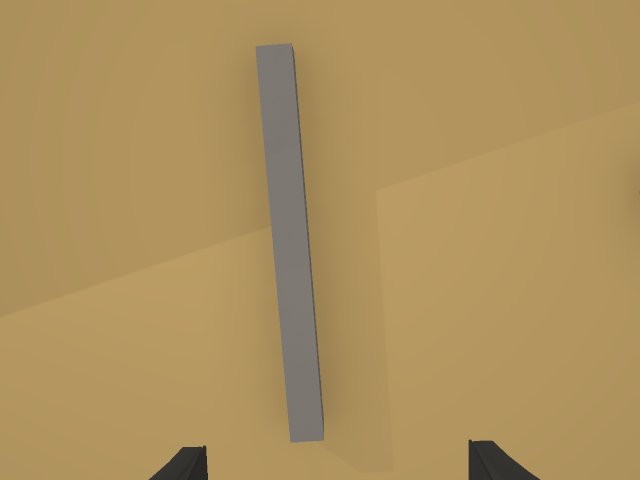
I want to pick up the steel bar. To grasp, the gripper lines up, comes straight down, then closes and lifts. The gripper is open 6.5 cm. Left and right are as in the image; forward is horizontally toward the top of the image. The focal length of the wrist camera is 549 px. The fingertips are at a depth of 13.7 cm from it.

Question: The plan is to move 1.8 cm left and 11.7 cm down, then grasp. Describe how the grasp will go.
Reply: The fingers miss it, and close on air.
